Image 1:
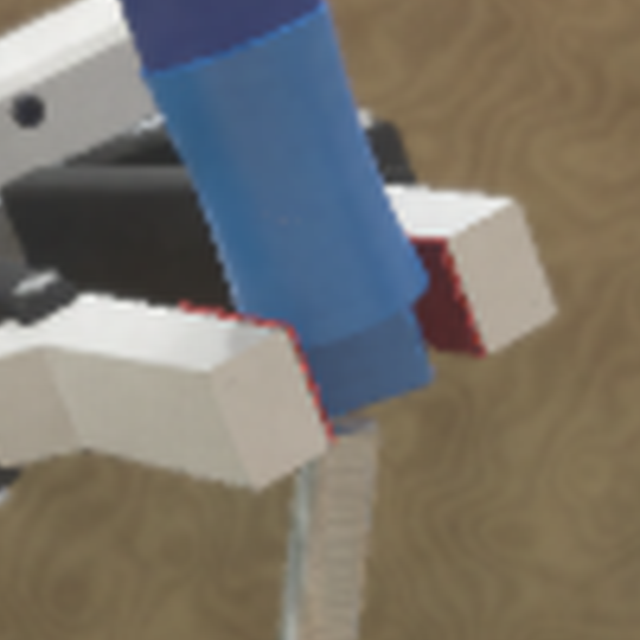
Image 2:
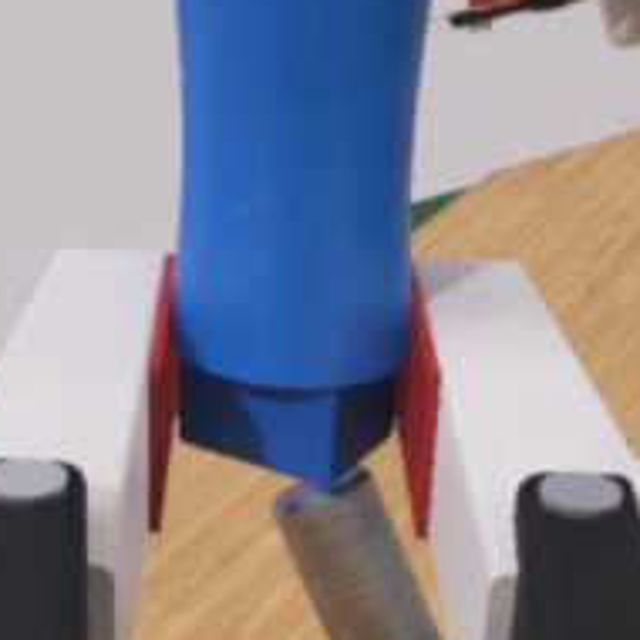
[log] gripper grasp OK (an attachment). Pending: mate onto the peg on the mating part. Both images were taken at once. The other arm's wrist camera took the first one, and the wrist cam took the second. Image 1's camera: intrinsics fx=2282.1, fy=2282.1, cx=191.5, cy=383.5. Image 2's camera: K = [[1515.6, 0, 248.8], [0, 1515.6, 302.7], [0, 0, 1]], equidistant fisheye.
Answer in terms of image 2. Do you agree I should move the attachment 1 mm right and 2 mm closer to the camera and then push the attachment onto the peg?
No. Swing the attachment's back end 23° left and 13° farther from the camera, pivoting on its lower end. Turn it 31° counterclockwise, as seen from its back end. Then make that move, and slide it straight on.
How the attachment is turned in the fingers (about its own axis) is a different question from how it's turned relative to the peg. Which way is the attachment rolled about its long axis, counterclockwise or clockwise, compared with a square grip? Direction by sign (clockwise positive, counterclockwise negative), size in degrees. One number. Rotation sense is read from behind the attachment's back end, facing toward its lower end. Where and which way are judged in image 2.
31
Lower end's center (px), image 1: x=365, y=388
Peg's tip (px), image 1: x=342, y=418
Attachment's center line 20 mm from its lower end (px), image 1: x=298, y=212
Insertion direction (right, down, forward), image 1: [-0.09, 0.96, 0.25]
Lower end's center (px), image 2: x=286, y=439
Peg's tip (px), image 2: x=317, y=483
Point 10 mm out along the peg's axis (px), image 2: x=268, y=372
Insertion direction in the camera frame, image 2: [0.39, 0.90, 0.18]
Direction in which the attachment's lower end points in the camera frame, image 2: [-0.02, 0.93, 0.37]
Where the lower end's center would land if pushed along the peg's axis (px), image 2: x=304, y=480
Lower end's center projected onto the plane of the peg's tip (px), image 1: x=361, y=423
